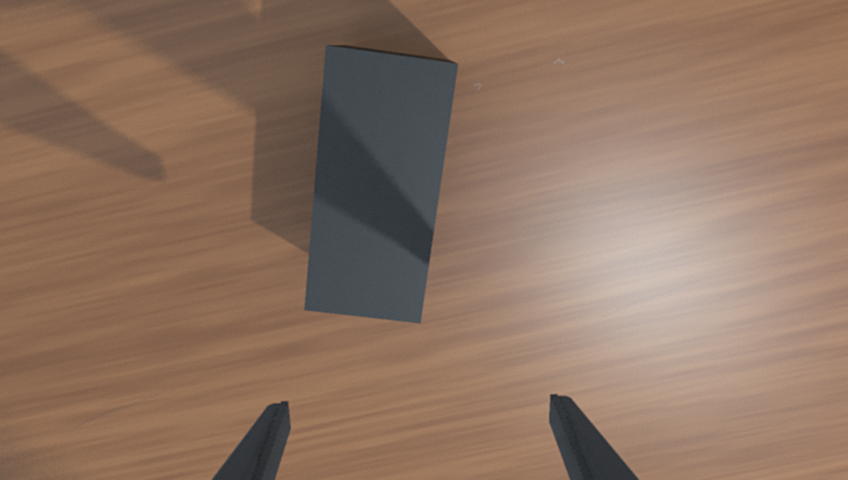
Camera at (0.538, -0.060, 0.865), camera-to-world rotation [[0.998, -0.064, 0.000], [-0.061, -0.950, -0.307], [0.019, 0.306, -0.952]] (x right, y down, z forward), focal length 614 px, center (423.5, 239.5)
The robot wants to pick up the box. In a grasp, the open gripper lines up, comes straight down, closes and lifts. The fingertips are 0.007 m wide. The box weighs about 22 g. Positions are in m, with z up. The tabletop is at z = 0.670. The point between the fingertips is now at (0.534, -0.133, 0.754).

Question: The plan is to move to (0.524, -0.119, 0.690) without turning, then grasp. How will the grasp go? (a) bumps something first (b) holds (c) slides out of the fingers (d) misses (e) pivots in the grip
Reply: b
